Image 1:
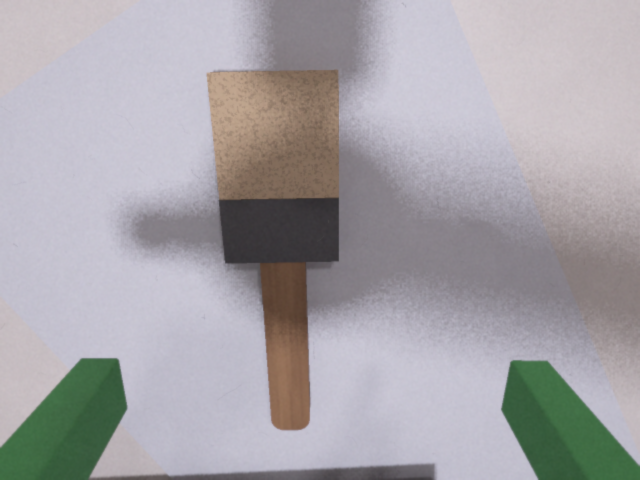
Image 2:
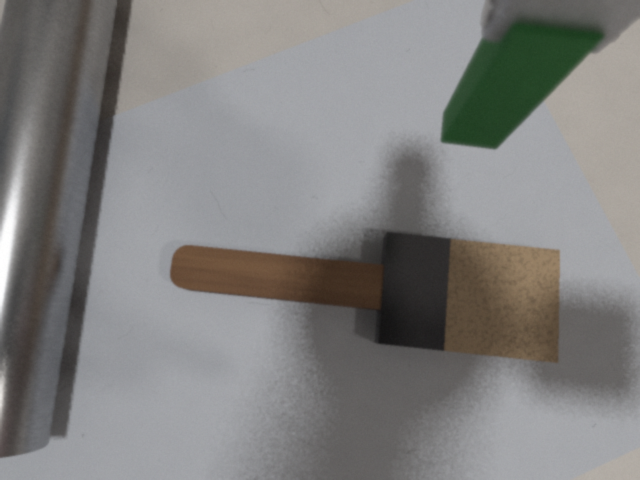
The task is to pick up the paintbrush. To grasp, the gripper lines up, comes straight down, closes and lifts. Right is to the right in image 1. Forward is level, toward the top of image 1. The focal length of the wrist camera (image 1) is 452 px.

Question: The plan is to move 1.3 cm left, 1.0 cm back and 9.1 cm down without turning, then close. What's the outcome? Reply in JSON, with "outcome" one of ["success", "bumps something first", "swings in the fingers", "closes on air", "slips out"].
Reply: {"outcome": "success"}

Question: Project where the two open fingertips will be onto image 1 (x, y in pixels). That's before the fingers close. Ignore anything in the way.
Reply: (183, 258) and (385, 259)

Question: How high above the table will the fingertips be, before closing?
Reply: 0.4 cm

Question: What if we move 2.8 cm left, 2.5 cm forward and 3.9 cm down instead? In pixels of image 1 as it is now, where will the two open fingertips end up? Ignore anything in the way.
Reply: (62, 221) and (363, 223)

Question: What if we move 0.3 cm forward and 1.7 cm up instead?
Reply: (82, 432) and (544, 433)

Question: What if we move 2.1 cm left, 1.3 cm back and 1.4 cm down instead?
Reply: (71, 392) and (396, 393)
